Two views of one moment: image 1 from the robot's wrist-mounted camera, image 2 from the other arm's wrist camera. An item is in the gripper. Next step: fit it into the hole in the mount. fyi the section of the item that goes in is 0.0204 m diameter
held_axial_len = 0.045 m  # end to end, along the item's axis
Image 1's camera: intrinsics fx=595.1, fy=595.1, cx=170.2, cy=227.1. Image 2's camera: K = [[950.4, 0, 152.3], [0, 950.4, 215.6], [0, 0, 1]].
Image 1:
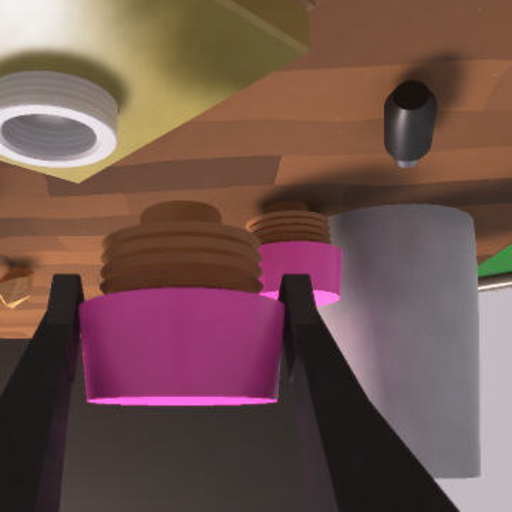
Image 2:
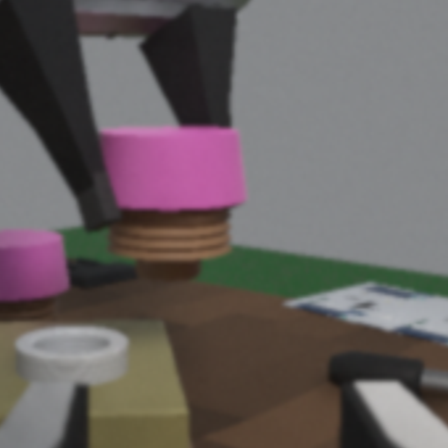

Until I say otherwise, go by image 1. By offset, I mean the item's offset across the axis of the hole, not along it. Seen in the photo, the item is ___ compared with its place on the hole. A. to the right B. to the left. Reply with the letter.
A

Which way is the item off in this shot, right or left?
It's off to the right.

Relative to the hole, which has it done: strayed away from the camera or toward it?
away
